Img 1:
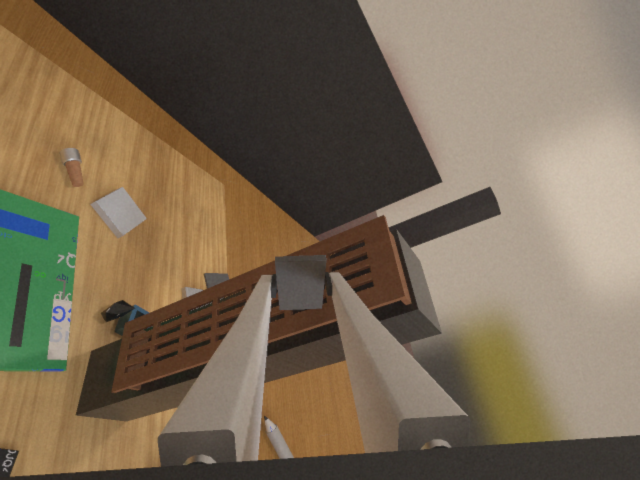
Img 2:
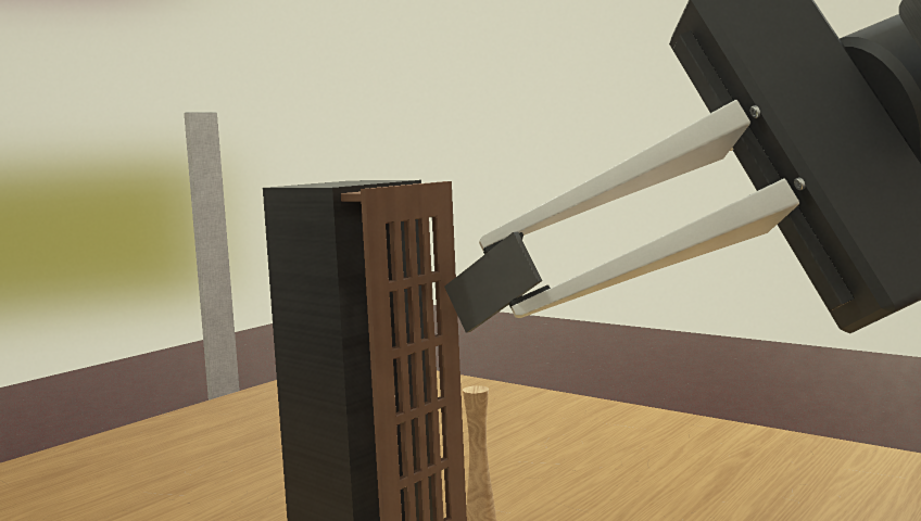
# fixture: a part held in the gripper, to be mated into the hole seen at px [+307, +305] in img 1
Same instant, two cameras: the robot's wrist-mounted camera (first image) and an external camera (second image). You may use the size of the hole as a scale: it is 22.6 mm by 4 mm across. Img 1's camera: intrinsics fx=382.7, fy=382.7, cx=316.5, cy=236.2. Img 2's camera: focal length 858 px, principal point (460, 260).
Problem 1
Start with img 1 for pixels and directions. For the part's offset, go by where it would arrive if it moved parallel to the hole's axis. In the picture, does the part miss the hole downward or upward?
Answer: It misses downward in the picture.

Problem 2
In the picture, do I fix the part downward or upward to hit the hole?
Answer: Fix it upward in the picture.

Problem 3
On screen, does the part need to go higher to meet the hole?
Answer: Yes

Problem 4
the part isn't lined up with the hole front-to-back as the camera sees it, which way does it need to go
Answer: back, away from the camera

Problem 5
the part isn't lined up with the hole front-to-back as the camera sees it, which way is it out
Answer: forward, toward the camera

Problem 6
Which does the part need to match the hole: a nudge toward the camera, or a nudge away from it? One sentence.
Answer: It needs a nudge away from the camera.

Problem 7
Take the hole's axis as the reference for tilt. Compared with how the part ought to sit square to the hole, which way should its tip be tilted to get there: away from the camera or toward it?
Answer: Toward it

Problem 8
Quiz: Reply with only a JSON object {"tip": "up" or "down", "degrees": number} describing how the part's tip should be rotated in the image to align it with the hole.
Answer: {"tip": "up", "degrees": 23}
